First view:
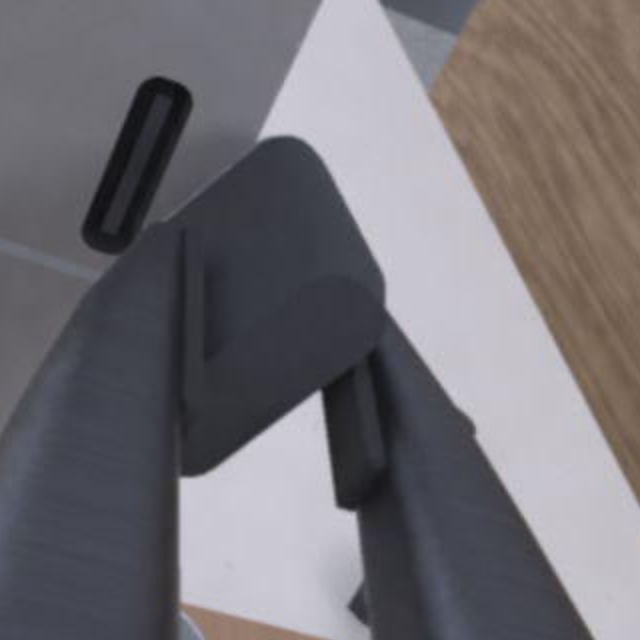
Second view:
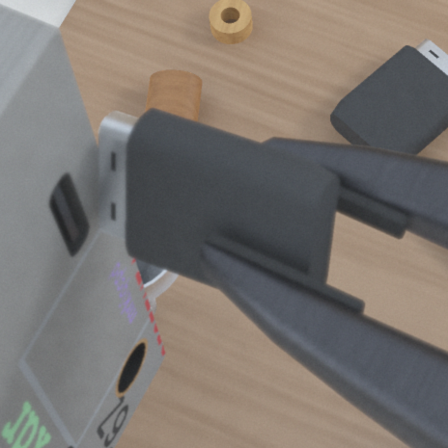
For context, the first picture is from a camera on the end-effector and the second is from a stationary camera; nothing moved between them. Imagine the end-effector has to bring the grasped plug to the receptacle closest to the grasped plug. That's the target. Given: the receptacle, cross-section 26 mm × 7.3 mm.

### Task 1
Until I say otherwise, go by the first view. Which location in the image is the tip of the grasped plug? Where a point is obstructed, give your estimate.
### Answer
[214, 209]

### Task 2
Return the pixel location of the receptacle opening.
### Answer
[135, 169]

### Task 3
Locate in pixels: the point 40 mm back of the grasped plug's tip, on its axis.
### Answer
[253, 361]

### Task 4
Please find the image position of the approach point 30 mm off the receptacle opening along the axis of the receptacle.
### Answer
[128, 291]

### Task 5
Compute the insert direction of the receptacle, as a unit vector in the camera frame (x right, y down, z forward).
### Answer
[-0.03, -0.54, 0.84]

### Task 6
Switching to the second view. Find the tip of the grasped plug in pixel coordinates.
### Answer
[107, 172]

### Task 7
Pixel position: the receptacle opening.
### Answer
[70, 216]

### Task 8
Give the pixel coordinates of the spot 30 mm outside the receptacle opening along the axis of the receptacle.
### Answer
[215, 280]

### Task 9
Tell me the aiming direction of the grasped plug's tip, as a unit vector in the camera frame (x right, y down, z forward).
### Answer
[-0.89, -0.32, 0.32]

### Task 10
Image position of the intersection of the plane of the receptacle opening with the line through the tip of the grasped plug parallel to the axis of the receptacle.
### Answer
[100, 169]

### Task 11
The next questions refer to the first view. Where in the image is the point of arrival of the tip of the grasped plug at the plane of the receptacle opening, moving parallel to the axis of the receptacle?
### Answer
[213, 203]

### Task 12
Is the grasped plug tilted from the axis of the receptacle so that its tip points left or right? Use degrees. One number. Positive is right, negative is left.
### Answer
-3.9

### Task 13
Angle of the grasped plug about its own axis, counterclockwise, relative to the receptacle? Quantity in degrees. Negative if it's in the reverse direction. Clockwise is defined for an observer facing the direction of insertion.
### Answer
-27.8

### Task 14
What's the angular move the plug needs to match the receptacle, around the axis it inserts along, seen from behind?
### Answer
27.8 degrees counterclockwise

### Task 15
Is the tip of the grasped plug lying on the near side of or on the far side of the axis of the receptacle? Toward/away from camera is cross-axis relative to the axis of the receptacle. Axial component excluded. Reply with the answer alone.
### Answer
far side

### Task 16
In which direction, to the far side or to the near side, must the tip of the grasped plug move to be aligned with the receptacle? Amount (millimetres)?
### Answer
near side, 4.9 mm

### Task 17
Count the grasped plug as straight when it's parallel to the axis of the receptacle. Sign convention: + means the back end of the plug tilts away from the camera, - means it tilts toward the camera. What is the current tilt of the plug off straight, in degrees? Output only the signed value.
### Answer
-5.0

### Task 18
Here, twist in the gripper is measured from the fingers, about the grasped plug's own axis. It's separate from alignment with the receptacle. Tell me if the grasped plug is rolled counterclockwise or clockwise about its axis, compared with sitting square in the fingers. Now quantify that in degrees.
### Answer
clockwise, 27.7 deg

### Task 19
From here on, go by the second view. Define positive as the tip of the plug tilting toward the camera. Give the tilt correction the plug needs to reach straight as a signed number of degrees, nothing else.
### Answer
5.1

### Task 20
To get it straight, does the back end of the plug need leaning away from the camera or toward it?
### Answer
Away from the camera

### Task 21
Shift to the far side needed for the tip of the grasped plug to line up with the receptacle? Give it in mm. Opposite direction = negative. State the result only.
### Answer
-4.6

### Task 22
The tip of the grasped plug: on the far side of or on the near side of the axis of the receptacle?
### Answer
far side
